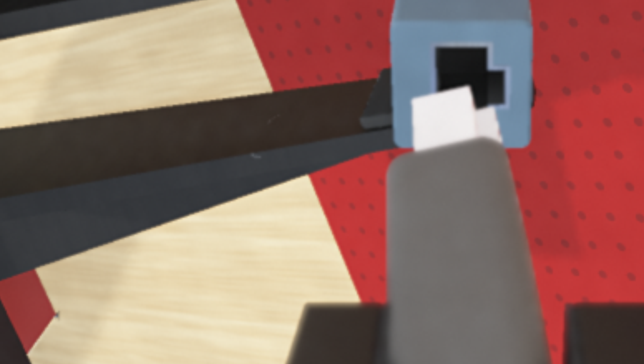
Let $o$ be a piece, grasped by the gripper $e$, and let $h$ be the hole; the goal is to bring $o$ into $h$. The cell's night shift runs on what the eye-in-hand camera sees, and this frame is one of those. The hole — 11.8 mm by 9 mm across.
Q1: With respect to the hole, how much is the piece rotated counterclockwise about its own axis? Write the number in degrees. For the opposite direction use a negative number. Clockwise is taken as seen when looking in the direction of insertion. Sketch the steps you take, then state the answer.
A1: Across its tip, its midline runs from (415, 142) to (488, 126)
Matched to the hole, that would run from (414, 136) to (489, 132)
So it's rolled about 12° counterclockwise
=> +12

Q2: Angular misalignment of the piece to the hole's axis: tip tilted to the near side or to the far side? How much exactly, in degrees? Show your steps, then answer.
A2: If it were straight, the piece would be seen about 32° from end-on
It's seen about 31° from end-on
Its tail end leans 32 - 31 = 1° to the near side, so its tip points to the far side
=> 1° to the far side

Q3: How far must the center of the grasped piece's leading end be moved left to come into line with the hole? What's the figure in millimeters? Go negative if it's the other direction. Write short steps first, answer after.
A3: Tip at (451, 134), hole at (461, 87)
Gap along the axis ≈ 13.3 mm
Pushed straight in, it lands at (454, 79)
Its miss has a component of 8.2 px left
Scale that way ≈ 7.75 px/mm
Offset = 8.2 / 7.75 = 1.1 mm
=> -1.1

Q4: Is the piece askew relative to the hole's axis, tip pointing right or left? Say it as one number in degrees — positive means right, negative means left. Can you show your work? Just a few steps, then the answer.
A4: Tip at (451, 134)
30 mm back along its center line: (469, 309)
If it were straight, that would be at (443, 310)
The difference has a component of 25.9 px right
At about 11.09 px/mm, that's 25.9 / 11.09 = 2.3 mm
Its tail end leans asin(2.3 / 30) = 4° that way, so its tip points left
=> -4

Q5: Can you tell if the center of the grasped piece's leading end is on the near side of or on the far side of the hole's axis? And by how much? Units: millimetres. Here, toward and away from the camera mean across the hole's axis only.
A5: 1.1 mm to the near side

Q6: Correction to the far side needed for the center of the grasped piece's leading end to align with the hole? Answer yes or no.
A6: Yes

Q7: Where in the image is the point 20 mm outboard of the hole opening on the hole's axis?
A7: (459, 174)
